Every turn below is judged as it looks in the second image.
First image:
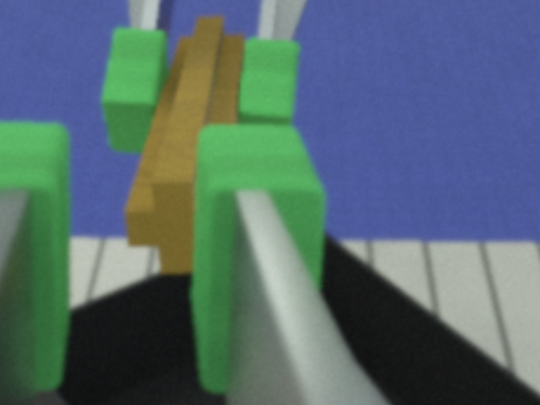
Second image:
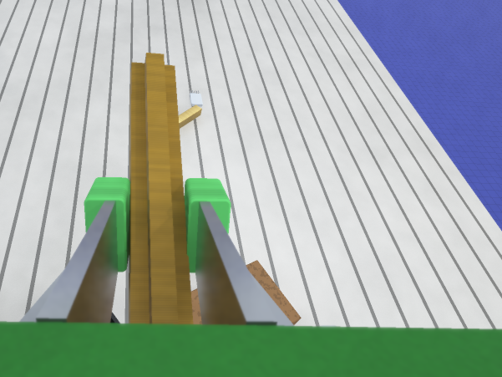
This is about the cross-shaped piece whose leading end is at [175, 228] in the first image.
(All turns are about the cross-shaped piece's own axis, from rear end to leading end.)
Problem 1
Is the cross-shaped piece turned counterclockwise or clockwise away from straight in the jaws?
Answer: Clockwise

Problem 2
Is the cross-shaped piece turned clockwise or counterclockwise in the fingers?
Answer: Clockwise
